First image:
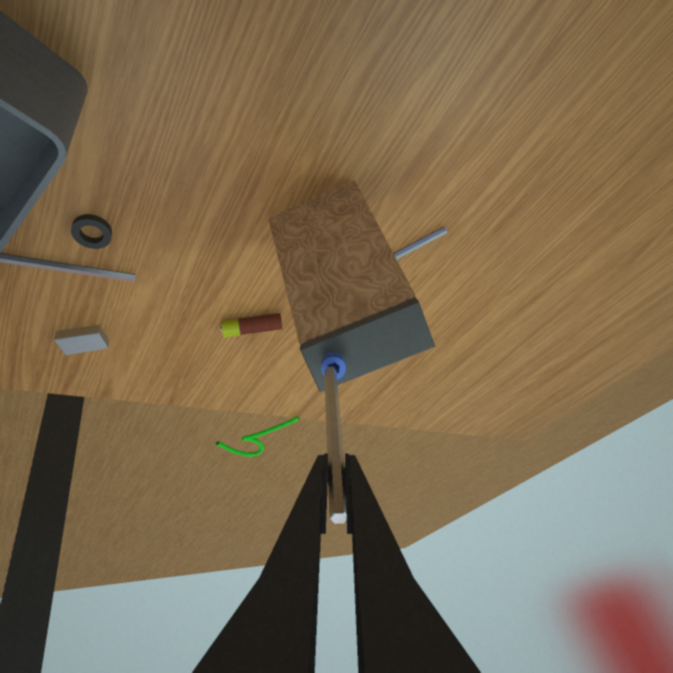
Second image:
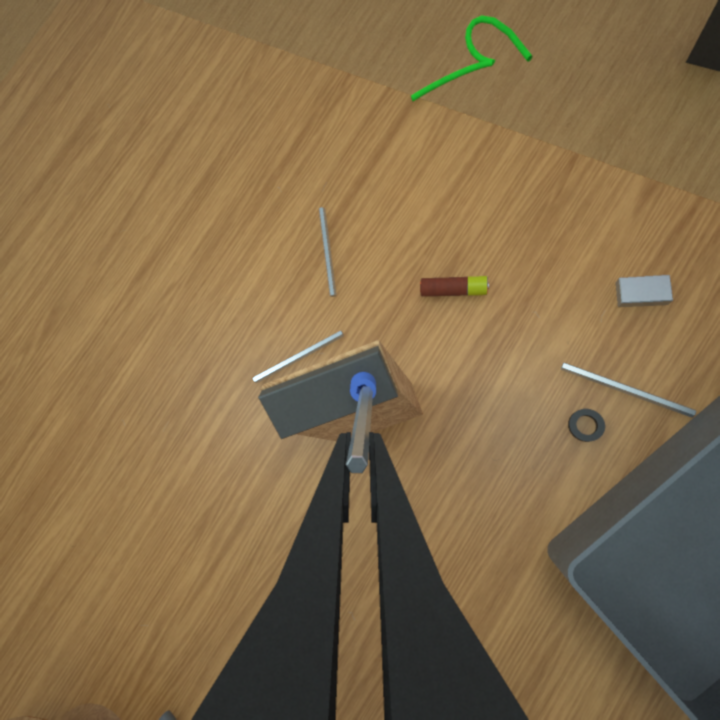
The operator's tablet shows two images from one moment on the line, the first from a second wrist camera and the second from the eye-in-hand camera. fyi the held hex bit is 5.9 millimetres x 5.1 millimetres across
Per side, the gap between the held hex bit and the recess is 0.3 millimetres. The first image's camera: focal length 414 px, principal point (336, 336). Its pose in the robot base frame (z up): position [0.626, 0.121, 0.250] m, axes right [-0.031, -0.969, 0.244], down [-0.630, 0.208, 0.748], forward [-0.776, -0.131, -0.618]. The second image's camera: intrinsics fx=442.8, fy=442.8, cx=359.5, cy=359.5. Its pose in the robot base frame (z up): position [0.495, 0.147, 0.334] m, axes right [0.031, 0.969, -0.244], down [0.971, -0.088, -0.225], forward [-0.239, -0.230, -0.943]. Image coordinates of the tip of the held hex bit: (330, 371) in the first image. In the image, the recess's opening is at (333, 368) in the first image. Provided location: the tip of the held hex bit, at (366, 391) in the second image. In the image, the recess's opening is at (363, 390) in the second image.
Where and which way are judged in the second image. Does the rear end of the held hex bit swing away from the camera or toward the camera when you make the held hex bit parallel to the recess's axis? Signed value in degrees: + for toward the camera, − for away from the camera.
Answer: -11.0
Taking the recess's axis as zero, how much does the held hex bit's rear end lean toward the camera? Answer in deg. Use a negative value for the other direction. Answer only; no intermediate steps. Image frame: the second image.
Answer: 11.0
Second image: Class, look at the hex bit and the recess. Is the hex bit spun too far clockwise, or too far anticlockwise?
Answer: clockwise
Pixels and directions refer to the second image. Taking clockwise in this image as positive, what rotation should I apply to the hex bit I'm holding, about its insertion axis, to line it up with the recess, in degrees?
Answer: -22.8°
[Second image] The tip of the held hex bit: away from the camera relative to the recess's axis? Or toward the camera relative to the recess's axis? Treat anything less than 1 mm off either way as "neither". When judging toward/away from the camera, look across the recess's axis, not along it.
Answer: neither
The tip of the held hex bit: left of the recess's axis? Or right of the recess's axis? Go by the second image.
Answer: right
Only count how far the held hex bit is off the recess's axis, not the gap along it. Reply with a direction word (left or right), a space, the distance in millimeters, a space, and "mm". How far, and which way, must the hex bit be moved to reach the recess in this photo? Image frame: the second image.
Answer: left 1.6 mm
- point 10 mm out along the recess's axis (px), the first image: (333, 376)
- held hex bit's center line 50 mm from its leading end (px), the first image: (334, 442)
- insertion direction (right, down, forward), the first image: [-0.02, -0.28, 0.96]
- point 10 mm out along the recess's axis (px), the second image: (362, 400)
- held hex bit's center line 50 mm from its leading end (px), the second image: (362, 426)
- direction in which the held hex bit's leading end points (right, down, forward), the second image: [0.05, -0.17, 0.98]
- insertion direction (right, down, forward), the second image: [0.02, -0.35, 0.94]
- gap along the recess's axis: 2.0 mm
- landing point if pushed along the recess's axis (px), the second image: (366, 389)
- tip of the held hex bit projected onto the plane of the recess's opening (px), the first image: (330, 369)
